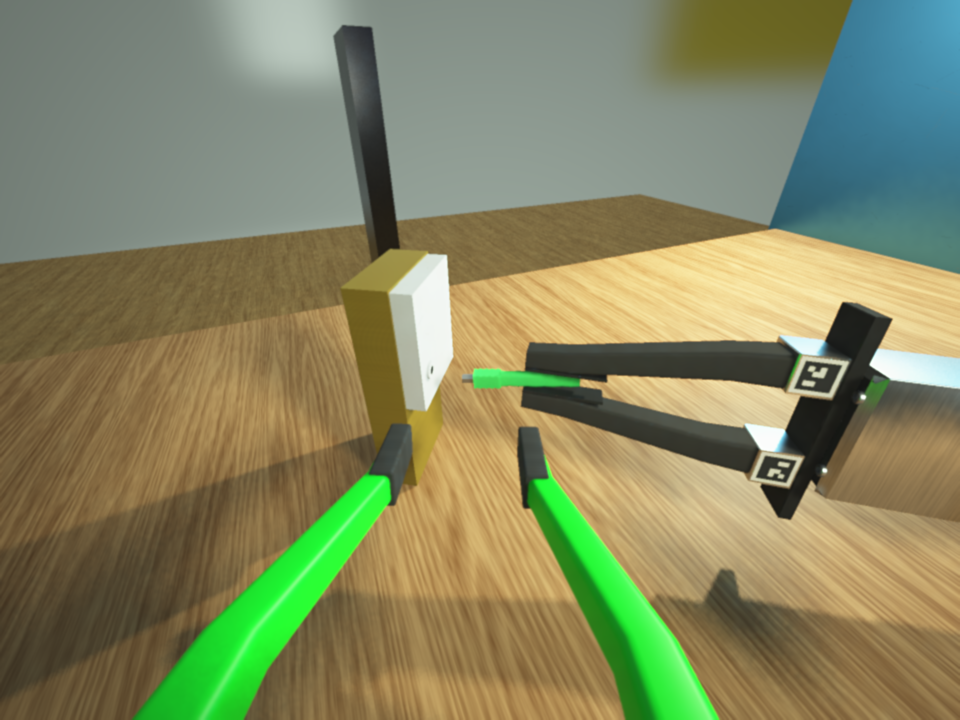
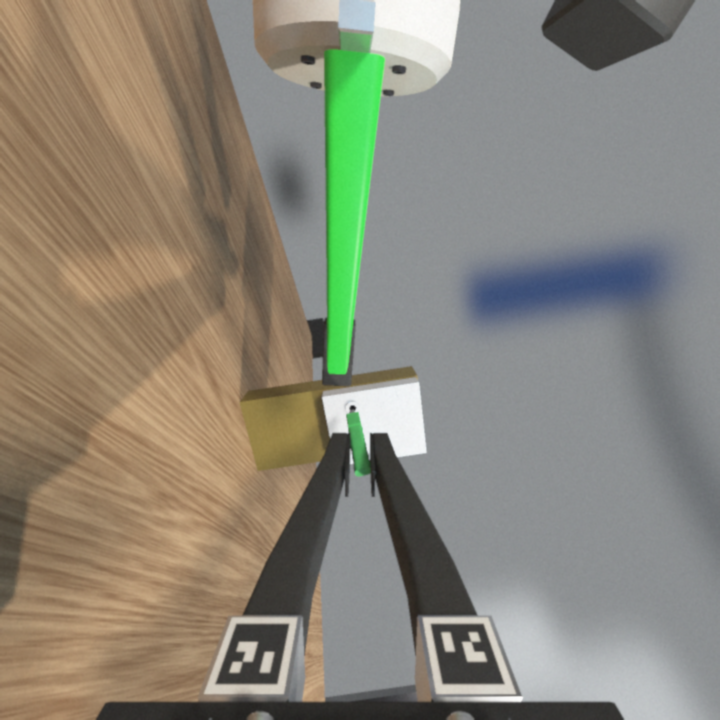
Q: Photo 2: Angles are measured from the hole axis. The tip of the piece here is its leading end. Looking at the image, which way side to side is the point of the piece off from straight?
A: Left
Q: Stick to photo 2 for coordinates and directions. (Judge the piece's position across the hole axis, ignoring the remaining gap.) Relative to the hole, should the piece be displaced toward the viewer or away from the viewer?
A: Away from the viewer
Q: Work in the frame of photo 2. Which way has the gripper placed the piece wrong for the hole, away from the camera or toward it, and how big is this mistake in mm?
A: Toward the camera, 4 mm.
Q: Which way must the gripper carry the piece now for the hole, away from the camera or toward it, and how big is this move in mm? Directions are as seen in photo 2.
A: Away from the camera, 4 mm.
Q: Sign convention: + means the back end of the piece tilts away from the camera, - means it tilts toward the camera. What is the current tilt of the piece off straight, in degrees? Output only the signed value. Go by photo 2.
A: +4.3
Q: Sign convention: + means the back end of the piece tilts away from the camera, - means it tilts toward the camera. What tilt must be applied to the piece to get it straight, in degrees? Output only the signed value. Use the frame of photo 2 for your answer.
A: -4.3
